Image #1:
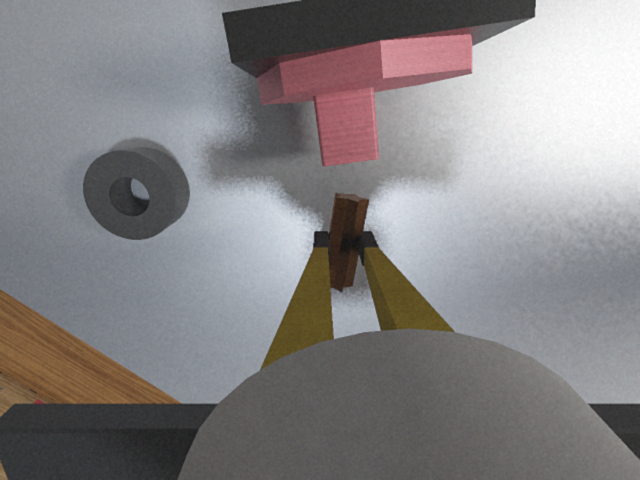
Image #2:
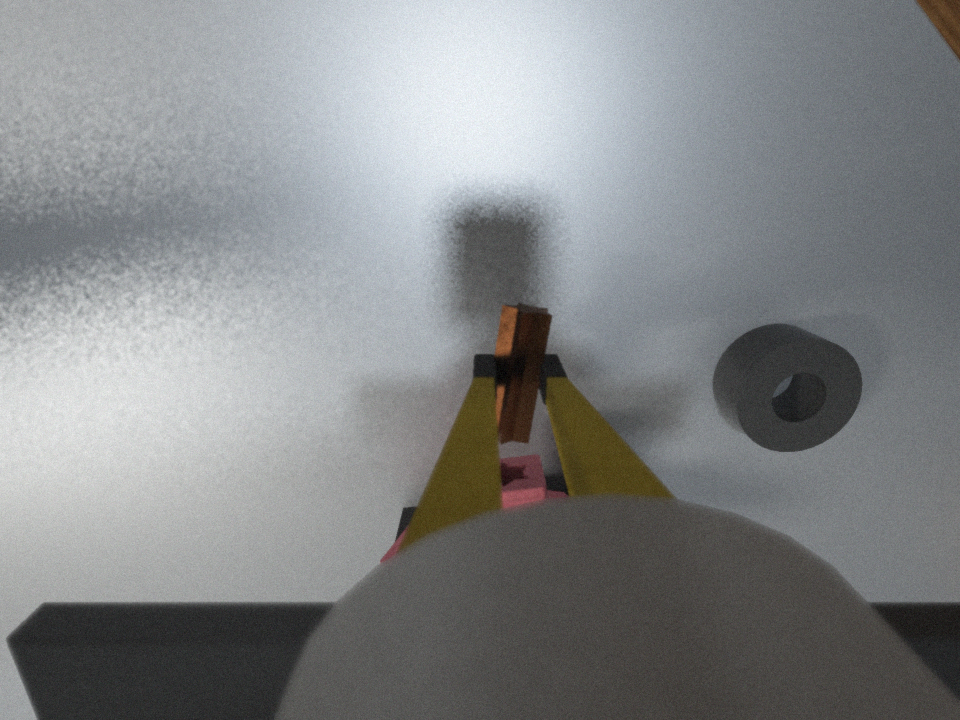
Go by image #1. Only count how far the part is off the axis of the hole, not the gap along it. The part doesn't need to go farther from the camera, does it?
Yes, it does.
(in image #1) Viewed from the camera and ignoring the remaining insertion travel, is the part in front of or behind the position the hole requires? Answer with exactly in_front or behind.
in_front
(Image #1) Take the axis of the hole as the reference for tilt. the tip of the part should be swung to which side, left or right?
left
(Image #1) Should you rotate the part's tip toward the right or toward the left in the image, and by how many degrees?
Toward the left, 15.7°
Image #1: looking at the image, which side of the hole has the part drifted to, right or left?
left
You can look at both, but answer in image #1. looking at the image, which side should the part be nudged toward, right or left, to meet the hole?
right
